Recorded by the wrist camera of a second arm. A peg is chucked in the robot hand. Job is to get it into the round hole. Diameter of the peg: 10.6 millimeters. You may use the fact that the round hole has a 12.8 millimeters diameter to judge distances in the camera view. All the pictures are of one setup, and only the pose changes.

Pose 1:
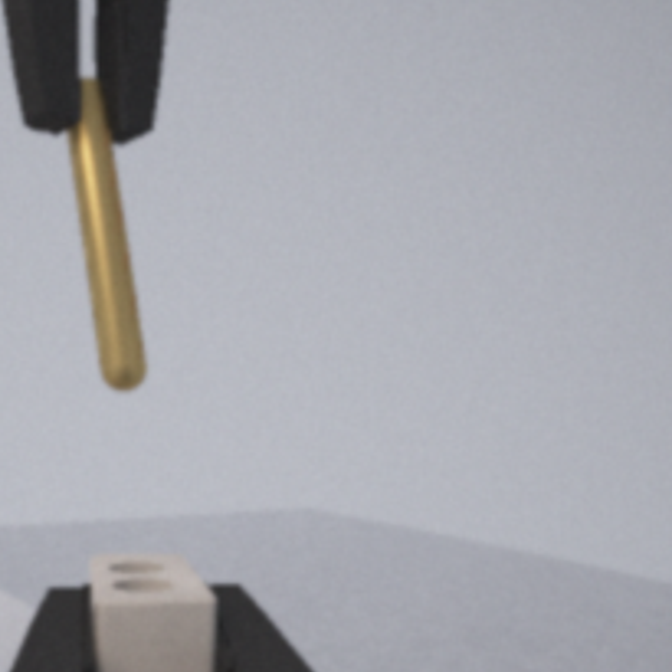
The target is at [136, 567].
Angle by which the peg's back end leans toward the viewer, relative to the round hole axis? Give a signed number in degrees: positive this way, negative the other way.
-8.8
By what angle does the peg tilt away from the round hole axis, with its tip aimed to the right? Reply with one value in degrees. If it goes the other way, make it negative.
6.9
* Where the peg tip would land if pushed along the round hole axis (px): [128, 565]
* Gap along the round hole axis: 39.3 mm

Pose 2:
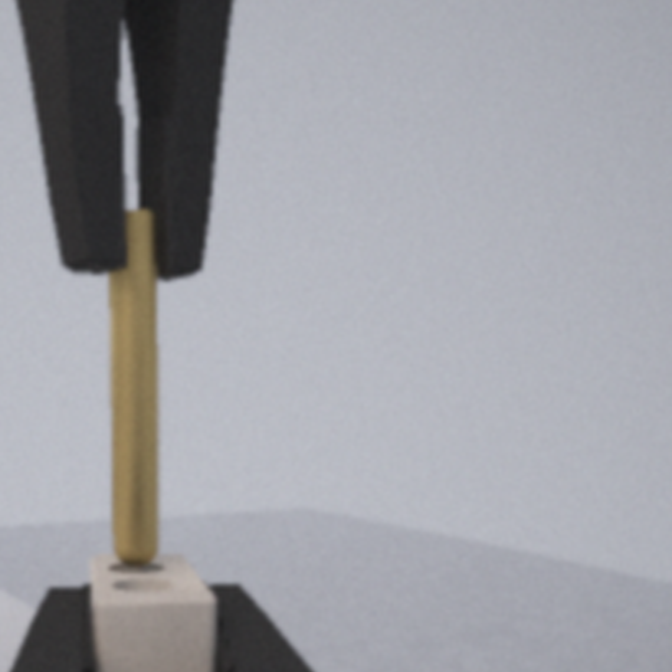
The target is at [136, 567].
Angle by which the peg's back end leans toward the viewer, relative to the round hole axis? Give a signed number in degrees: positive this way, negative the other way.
0.0
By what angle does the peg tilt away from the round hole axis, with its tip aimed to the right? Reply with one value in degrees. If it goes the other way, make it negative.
0.0
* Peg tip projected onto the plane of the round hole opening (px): [136, 567]
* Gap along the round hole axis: 0.1 mm

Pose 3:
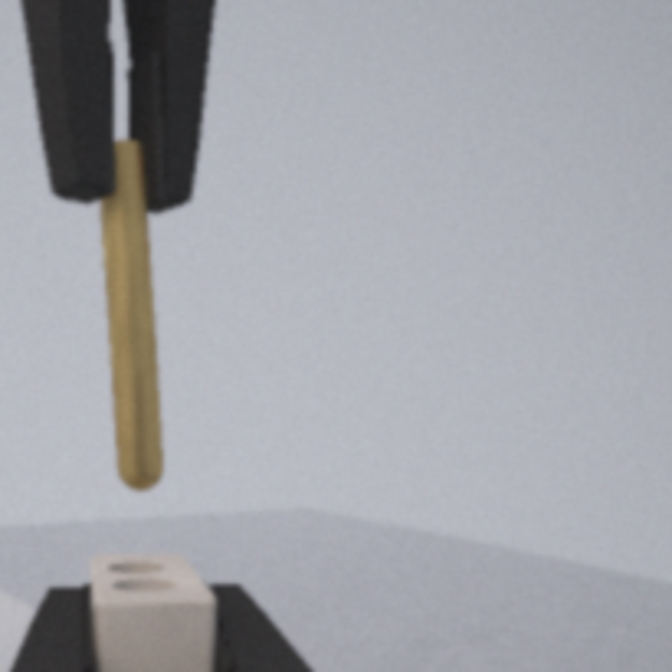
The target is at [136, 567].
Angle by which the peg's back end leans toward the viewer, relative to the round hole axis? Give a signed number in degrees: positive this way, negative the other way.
1.7
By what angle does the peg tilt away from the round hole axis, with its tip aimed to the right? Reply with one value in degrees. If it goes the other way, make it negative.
2.7
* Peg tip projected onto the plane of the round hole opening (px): [142, 564]
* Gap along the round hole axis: 17.0 mm

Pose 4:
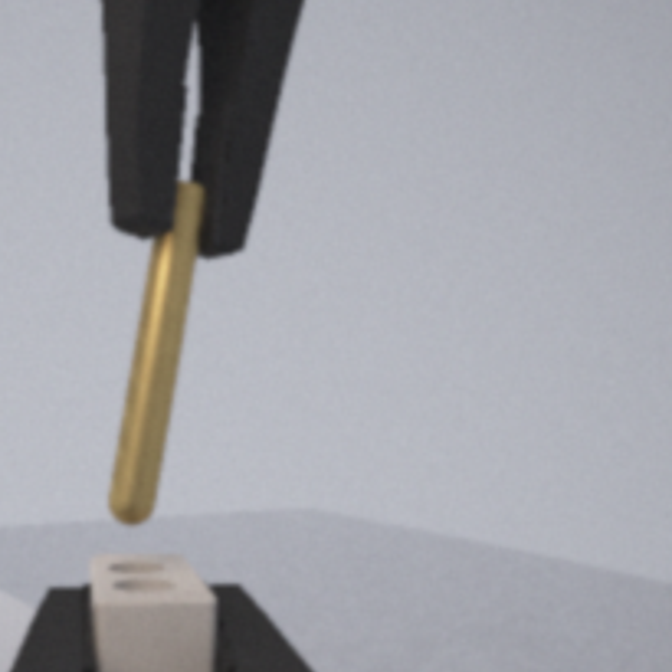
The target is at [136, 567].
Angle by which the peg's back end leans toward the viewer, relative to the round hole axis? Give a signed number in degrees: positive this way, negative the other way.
-7.4
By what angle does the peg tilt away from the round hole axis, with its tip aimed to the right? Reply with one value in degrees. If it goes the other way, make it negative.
-10.4
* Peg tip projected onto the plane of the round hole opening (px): [127, 569]
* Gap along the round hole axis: 10.0 mm

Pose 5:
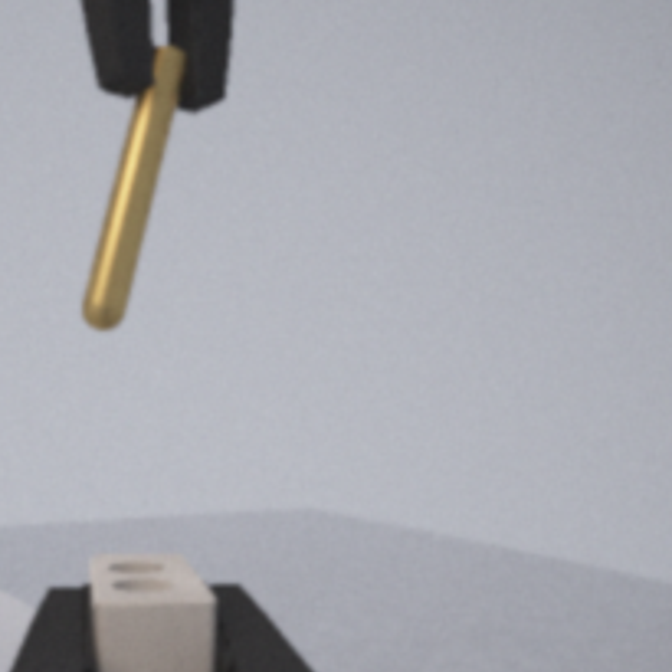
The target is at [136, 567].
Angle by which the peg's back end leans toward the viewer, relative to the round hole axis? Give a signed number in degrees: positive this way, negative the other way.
-8.6
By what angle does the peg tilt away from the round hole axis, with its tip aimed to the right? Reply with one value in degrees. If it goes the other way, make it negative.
-14.1
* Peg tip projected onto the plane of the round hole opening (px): [101, 557]
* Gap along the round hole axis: 54.2 mm

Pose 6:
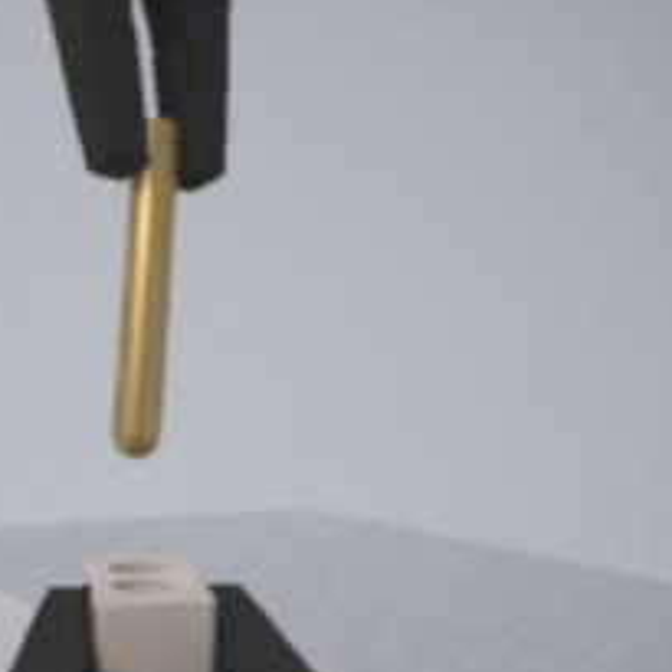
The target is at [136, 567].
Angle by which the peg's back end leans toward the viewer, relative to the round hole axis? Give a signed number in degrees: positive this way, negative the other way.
-9.9
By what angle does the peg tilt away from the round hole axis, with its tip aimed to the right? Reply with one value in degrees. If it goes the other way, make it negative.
-4.9
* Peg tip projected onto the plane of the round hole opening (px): [135, 573]
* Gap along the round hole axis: 24.8 mm

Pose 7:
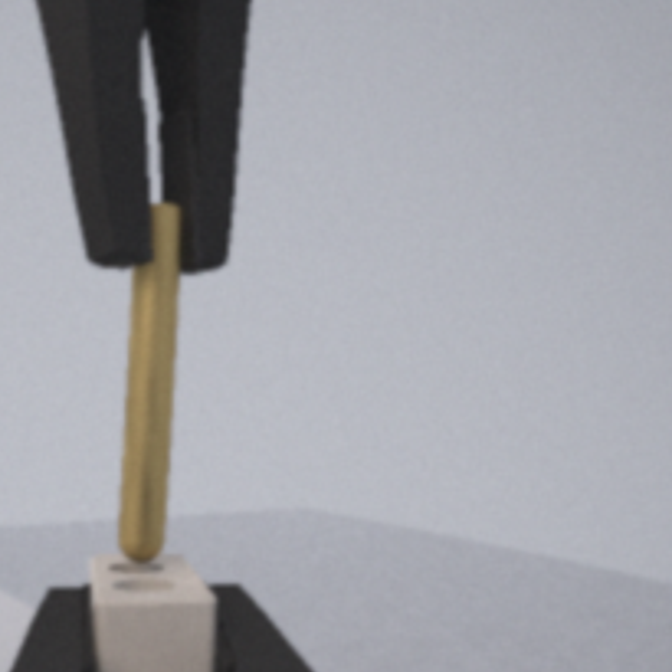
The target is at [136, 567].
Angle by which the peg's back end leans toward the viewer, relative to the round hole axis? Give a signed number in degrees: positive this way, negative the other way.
-1.6
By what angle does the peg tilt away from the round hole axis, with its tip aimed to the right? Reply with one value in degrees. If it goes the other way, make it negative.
-3.9
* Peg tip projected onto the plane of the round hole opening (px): [139, 569]
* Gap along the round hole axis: 1.6 mm

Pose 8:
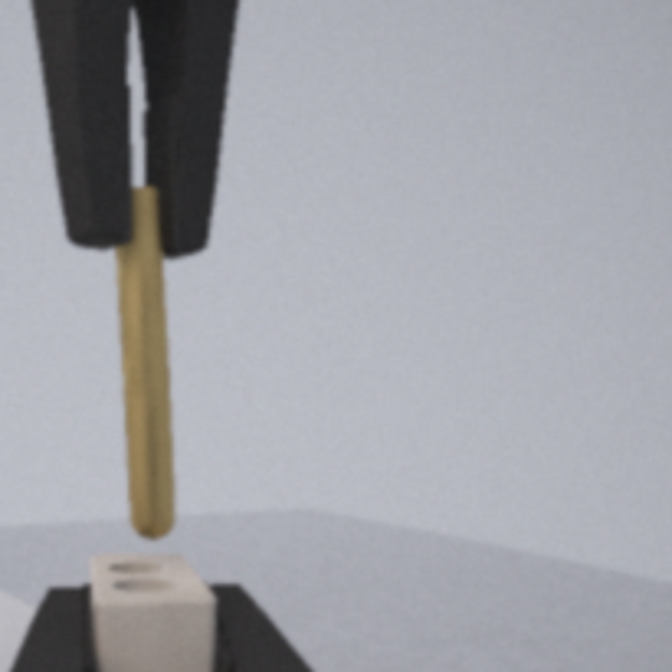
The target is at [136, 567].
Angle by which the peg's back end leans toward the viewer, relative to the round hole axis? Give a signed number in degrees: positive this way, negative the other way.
1.3
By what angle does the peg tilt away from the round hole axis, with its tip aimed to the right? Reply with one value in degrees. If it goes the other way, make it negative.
2.2
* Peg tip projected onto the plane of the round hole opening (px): [153, 564]
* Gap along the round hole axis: 5.9 mm
